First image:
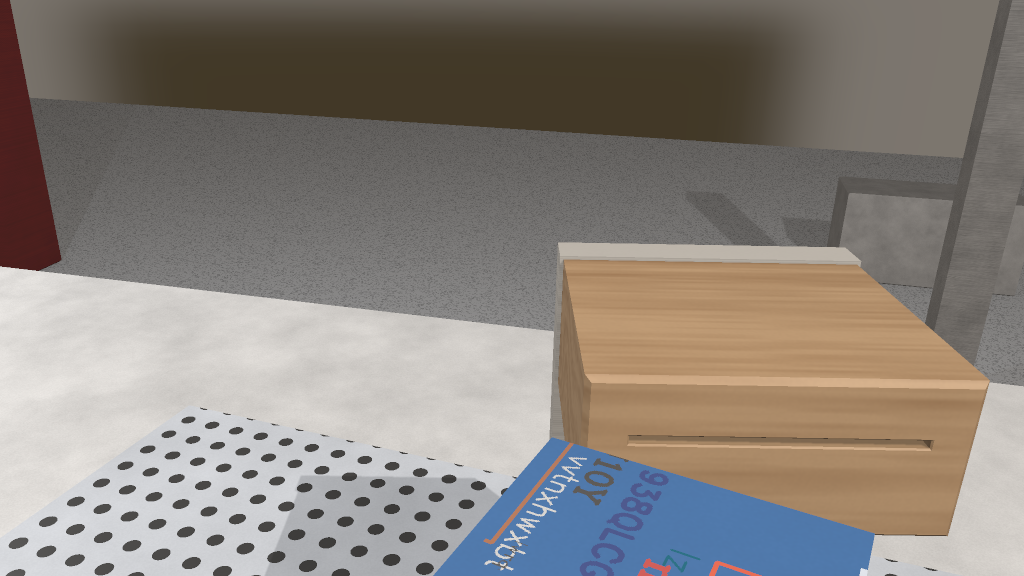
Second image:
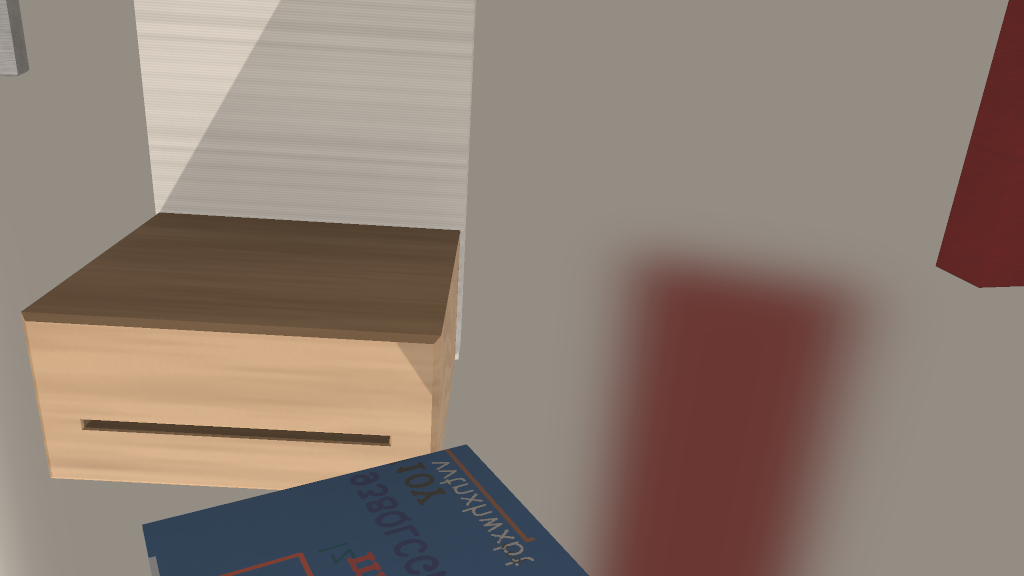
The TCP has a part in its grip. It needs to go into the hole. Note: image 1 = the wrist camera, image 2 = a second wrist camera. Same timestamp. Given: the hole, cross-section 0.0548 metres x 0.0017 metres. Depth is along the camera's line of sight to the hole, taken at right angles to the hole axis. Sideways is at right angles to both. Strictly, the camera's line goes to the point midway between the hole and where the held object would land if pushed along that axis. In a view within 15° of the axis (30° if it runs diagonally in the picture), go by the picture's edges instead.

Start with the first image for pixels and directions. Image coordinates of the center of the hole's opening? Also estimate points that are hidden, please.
(780, 443)
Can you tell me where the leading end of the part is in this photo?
(699, 482)
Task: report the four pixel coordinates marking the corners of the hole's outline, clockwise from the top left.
(633, 436), (928, 441), (926, 449), (632, 444)
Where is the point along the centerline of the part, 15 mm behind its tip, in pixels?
(670, 537)
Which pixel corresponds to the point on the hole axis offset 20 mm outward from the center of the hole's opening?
(819, 512)
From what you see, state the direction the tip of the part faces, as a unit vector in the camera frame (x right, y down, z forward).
[0.48, -0.36, 0.80]
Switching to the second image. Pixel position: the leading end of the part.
(319, 482)
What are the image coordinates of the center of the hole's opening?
(236, 432)
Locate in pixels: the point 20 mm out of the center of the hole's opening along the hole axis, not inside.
(197, 501)
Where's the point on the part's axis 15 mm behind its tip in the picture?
(348, 533)
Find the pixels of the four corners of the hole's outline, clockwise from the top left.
(85, 420), (385, 436), (385, 444), (87, 428)
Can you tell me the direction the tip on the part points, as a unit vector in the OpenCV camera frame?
[-0.48, -0.31, 0.82]
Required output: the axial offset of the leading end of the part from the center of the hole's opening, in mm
13.0
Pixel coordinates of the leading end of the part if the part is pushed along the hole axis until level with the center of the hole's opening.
(334, 439)
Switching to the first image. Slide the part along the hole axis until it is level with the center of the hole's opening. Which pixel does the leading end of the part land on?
(683, 439)
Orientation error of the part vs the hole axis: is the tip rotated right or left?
Right
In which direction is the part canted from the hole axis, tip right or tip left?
Right
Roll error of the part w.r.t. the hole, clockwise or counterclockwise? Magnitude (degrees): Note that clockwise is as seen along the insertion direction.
1° counterclockwise
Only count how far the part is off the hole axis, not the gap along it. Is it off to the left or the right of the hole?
left
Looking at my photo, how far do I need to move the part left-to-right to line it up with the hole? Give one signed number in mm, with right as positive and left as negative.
+15.4 mm
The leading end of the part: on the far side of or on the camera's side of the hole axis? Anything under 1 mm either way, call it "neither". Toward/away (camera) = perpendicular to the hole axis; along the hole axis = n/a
Camera's side
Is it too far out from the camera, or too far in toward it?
Too far in toward the camera, 8.5 mm.
